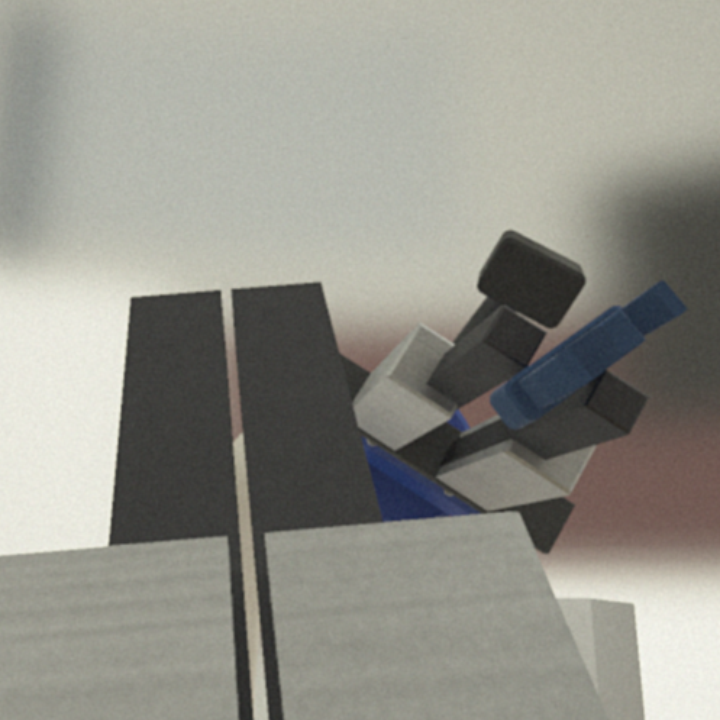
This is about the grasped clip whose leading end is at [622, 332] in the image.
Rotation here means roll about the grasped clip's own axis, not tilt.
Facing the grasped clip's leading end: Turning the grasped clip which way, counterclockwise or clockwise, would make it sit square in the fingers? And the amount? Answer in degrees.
Counterclockwise, 22°
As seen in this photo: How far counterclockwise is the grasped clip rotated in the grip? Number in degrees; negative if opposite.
-22
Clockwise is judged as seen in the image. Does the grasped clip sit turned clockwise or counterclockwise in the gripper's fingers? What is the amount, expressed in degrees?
Clockwise, 22°
